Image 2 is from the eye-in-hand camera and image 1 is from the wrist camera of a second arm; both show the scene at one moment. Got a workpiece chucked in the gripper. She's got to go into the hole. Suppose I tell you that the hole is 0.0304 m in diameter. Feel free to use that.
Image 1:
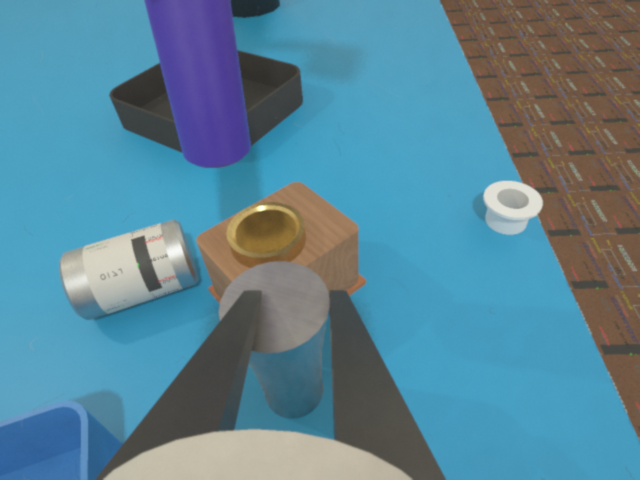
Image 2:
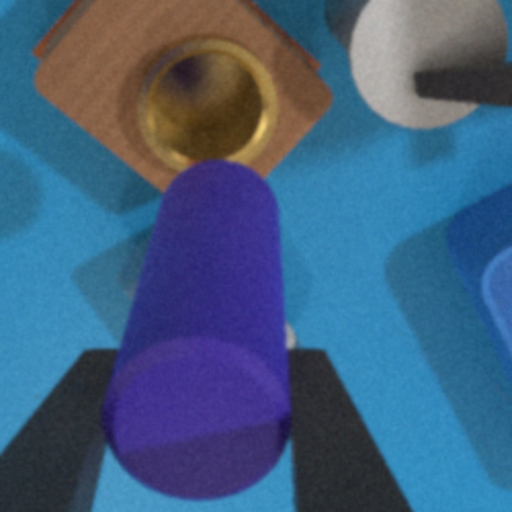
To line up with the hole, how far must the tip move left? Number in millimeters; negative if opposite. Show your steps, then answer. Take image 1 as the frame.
Tip at (218, 153), hole at (265, 228)
Gap along the axis ≈ 43.3 mm
Pushed straight in, it lands at (237, 225)
Its miss has a component of 26.4 px left
Scale that way ≈ 2.05 px/mm
Offset = 26.4 / 2.05 = 12.9 mm
Answer: -12.9
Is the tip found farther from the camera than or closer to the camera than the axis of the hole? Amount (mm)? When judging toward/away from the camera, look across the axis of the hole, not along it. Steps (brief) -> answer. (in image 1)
Image 1: tip at (218, 153), hole at (265, 228)
Image 2: tip at (219, 214), hole at (208, 109)
Let g be the gap along the axis, d the offset away from image 1's camera, and s the offset to the right in image 1
s ≈ -12.9 mm
In image 1 it looks 35.2 mm out along the axis: 0.72 g + 0.69 d + 0.03 s = 35.2
In image 2 it looks -4.5 mm across the axis (right is positive): -0.99 d - 0.14 s = -4.5
Solving: g = 43.3 mm, d = 6.4 mm
Answer: 6.4 mm farther
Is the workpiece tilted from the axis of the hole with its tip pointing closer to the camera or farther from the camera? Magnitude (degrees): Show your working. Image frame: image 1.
Tip at (218, 153)
50 mm back along its center line: (193, 27)
If it were straight, that would be at (185, 33)
The difference has a component of 5.8 px farther from the camera
At about 1.09 px/mm, that's 5.8 / 1.09 = 5.3 mm
Its back end leans asin(5.3 / 50) = 6° that way, so its tip points closer to the camera
Answer: 6° closer
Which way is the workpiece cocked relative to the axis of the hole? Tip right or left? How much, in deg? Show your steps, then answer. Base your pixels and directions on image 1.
Tip at (218, 153)
50 mm back along its center line: (193, 27)
If it were straight, that would be at (185, 33)
The difference has a component of 8.9 px right
At about 2.9 px/mm, that's 8.9 / 2.9 = 3.1 mm
Its back end leans asin(3.1 / 50) = 4° that way, so its tip points left
Answer: 4° left
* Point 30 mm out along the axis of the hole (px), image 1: (255, 180)
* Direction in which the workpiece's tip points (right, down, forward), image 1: [0.03, 0.77, 0.64]
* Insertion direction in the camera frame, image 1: [0.06, 0.69, 0.72]
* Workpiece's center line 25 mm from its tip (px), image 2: (215, 254)
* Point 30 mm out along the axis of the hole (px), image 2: (217, 140)
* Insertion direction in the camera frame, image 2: [-0.12, -0.37, 0.92]
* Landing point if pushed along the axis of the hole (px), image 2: (206, 160)
